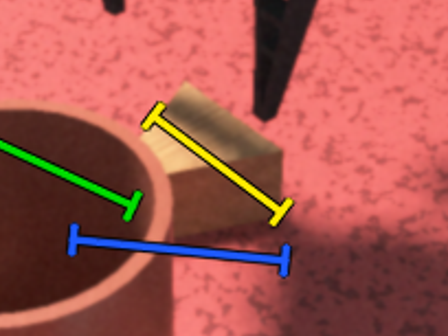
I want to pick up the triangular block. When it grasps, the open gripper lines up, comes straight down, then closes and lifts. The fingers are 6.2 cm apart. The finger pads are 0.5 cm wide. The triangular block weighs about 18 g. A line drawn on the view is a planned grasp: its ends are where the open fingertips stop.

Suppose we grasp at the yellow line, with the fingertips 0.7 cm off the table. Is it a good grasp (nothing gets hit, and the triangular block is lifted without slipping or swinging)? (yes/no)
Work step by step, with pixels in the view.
Open fingertips: (153, 116) and (281, 212)
Way in: clear.
The fingers overlap it by 1.9 cm from their tips.
Width at the pads: 4.3 cm
Once gripped, the pads press on it about 25° from head-on.
Weight: about 18 g
Center of mass: (191, 170), 1.3 cm horizontally from the middle of where it's gripped
The pads can hold that.
Answer: yes
